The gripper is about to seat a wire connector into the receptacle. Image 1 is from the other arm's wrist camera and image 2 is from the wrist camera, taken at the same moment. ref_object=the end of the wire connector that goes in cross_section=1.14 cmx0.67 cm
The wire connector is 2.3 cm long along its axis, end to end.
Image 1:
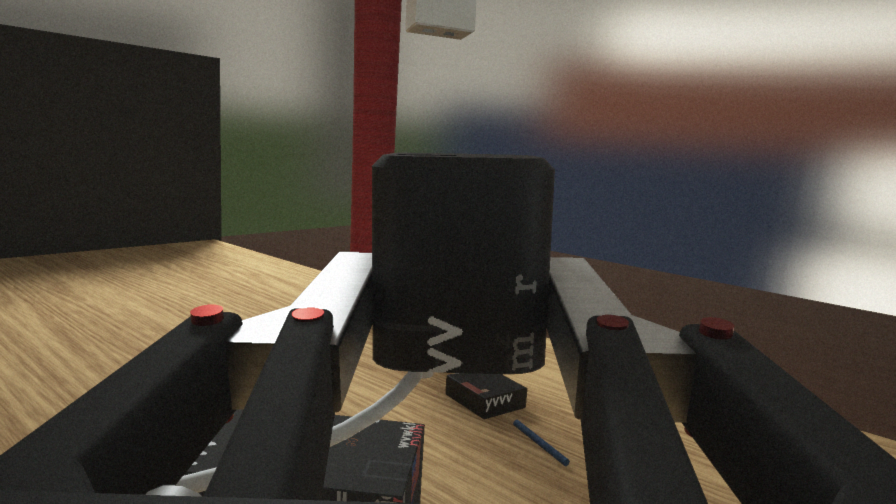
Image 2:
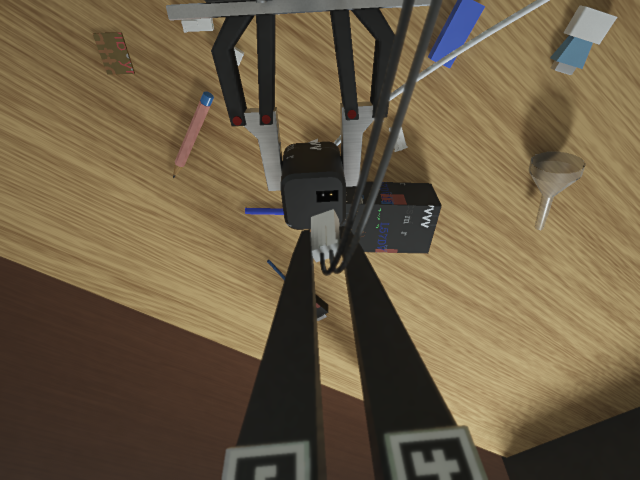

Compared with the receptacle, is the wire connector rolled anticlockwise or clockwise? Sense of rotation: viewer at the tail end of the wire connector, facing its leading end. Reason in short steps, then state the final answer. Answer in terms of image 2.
Across its leading end, its midline runs from (314, 221) to (336, 213)
Matched to the receptacle, that would run from (313, 218) to (337, 217)
So it's rolled about 21° anticlockwise
Final answer: anticlockwise
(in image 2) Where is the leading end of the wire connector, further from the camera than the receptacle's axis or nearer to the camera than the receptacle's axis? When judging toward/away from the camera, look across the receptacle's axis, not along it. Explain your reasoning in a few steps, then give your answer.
Image 2: leading end at (325, 217), receptacle at (327, 196)
Image 1: leading end at (439, 32), receptacle at (426, 155)
Let g be the gap along the axis, d the offset away from image 2's camera, and s the offset to the right in image 2
s ≈ -2.1 mm
In image 2 it looks 9.9 mm out along the axis: 0.53 g + 0.85 d + 0.01 s = 9.9
In image 1 it looks 22.5 mm out along the axis: 1.0 g + 0.02 d = 22.5
Solving: g = 22.5 mm, d = -2.4 mm
Final answer: nearer
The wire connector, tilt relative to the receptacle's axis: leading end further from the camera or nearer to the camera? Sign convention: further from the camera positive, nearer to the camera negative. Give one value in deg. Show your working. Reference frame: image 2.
If it were straight, the wire connector would be seen about 35° from end-on
It's seen about 40° from end-on
Its tail end leans 40 - 35 = 5° further from the camera, so its leading end points nearer to the camera
Final answer: -5
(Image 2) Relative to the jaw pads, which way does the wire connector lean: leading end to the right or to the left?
right
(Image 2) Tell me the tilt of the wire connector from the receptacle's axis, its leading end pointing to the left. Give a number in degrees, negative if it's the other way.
-2
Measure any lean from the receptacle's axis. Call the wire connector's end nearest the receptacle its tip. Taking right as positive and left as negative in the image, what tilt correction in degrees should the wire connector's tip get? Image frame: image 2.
-2°
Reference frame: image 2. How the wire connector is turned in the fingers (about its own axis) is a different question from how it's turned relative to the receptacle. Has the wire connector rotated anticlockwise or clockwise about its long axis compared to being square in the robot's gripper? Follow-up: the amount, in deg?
19° anticlockwise
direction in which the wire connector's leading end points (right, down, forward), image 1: [-0.05, 0.99, 0.10]
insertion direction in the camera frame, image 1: [-0.02, 0.98, 0.18]
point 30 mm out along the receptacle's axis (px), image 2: (330, 230)
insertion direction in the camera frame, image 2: [-0.04, -0.62, 0.79]
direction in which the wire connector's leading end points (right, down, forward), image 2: [-0.02, -0.68, 0.73]
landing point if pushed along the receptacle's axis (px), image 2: (323, 192)
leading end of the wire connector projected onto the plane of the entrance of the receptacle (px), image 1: (437, 155)
